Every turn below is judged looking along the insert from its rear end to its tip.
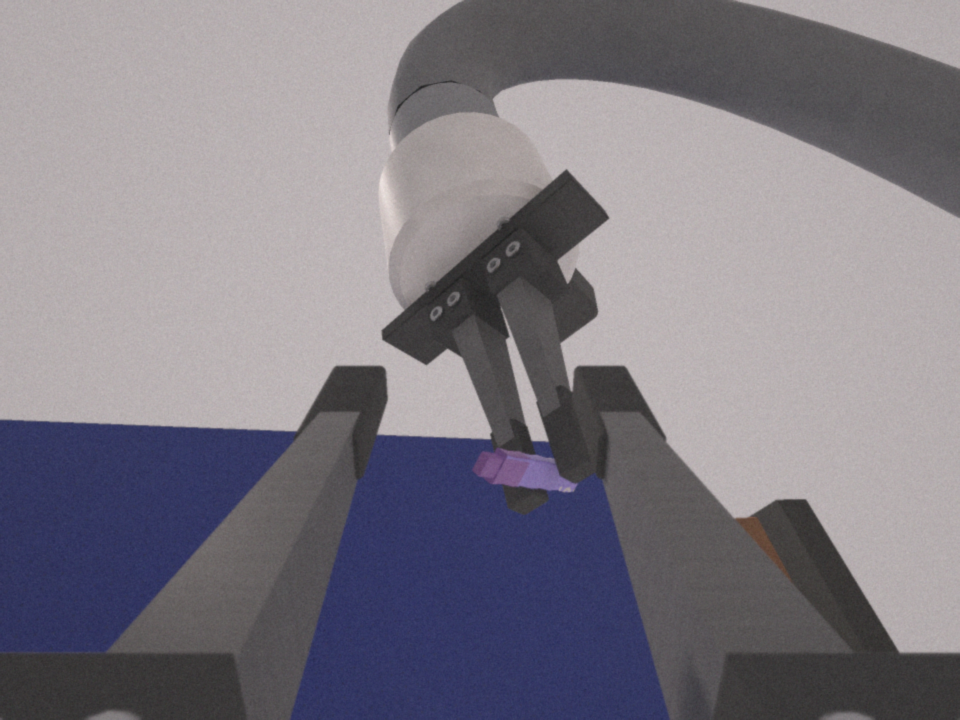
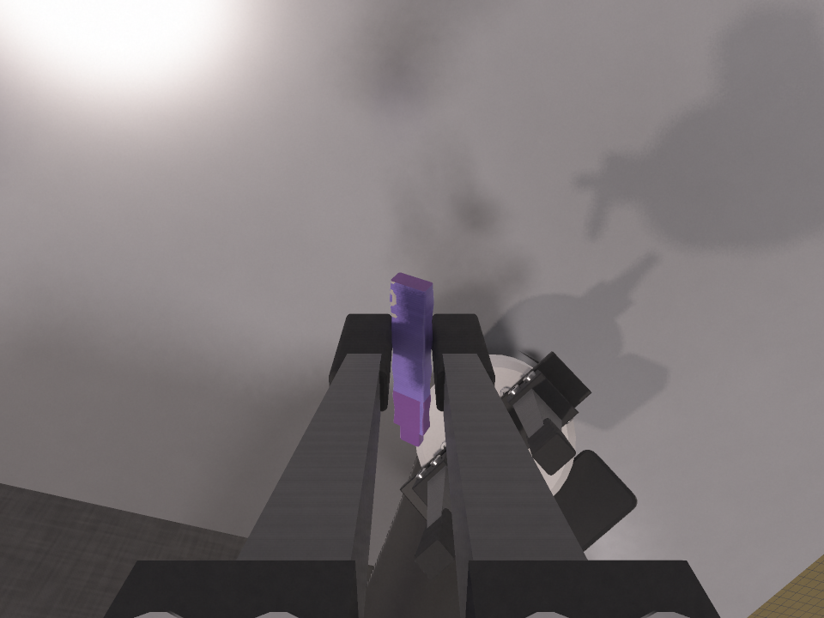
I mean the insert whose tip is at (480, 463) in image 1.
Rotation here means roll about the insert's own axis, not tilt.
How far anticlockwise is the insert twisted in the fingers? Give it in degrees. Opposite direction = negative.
-30
